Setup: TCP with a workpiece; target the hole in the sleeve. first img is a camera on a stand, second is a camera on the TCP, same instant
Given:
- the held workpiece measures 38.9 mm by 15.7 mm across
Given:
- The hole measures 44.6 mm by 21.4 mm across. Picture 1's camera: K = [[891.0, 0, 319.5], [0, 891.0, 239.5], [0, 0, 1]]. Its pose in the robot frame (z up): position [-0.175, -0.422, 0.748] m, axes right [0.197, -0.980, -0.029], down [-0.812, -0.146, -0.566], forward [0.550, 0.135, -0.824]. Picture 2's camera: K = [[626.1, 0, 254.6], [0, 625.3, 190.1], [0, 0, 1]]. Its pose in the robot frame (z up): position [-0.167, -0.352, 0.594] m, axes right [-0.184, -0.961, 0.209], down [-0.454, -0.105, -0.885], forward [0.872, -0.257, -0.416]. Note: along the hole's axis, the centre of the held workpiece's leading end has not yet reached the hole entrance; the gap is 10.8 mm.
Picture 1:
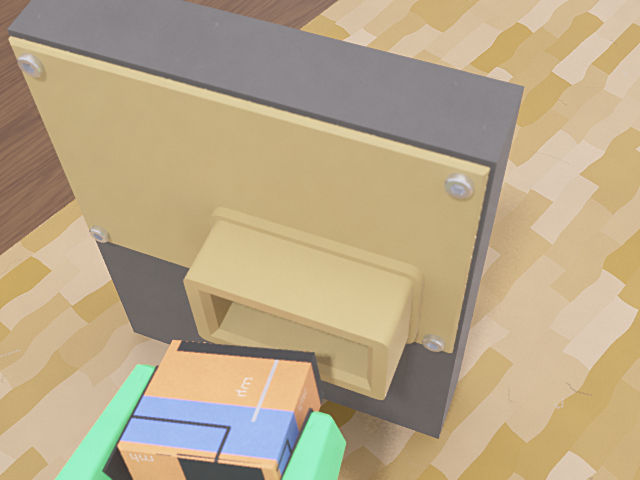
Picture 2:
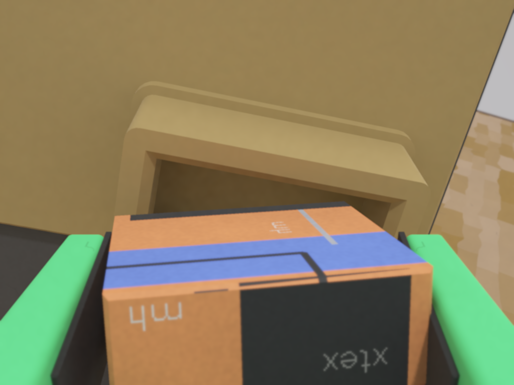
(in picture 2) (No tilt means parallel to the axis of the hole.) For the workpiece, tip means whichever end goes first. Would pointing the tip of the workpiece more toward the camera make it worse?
No
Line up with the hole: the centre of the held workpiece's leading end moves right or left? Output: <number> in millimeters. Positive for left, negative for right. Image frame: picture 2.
-5
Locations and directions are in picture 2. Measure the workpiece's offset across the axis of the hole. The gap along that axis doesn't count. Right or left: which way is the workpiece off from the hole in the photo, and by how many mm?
Left, 5 mm
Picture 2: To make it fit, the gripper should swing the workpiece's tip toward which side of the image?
Right
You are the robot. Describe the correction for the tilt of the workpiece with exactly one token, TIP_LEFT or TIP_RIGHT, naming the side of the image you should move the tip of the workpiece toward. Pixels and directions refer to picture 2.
TIP_RIGHT
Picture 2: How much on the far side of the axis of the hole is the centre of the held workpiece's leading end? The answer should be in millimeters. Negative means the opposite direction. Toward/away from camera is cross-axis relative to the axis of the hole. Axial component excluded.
-3
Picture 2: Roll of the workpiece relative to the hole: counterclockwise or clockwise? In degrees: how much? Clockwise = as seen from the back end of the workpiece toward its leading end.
Counterclockwise, 12 deg
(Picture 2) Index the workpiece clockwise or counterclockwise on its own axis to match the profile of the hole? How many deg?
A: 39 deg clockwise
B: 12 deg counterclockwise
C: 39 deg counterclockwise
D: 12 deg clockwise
D
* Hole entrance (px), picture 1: (286, 341)
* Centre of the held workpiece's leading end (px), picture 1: (248, 365)
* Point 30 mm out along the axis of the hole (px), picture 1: (240, 441)
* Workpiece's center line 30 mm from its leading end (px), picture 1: (209, 459)
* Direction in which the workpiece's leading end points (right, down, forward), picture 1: [0.25, -0.64, 0.73]
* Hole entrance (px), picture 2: (264, 235)
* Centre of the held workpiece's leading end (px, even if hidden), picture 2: (233, 251)
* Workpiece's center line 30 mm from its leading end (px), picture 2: (268, 324)
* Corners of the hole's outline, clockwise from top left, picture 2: (155, 162), (393, 207), (361, 301), (139, 262)
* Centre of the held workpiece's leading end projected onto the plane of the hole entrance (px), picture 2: (234, 222)
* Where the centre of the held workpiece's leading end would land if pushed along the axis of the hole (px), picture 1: (265, 331)
